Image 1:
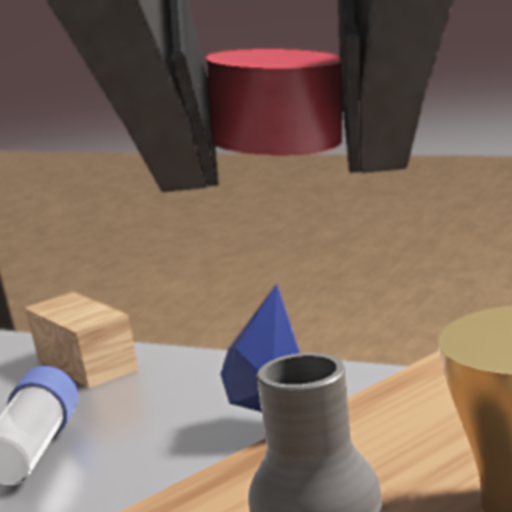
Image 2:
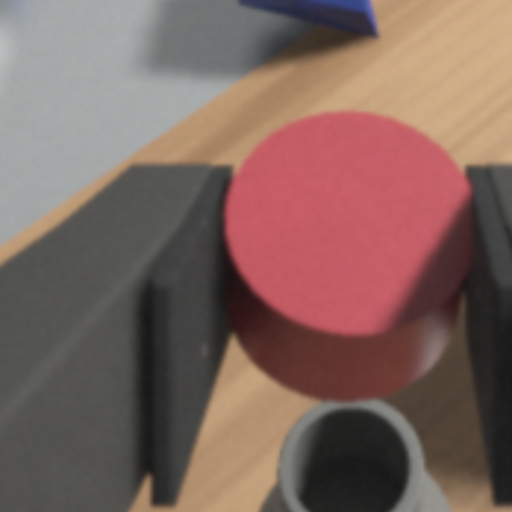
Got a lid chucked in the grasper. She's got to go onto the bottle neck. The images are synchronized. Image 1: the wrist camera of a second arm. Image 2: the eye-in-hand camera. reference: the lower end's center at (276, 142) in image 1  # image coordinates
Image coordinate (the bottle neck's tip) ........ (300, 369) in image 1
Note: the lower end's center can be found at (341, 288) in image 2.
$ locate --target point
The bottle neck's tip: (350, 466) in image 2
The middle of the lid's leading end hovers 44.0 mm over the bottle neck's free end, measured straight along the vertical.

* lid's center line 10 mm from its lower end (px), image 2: (349, 235)
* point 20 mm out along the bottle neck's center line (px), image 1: (290, 273)
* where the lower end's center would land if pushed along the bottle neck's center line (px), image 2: (350, 466)
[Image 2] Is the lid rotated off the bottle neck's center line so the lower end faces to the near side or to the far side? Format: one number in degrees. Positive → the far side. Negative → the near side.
0
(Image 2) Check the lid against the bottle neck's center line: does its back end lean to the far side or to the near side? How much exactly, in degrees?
0°
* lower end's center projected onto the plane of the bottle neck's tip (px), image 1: (301, 369)
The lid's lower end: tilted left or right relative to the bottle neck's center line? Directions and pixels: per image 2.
left
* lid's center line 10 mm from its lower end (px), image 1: (275, 81)
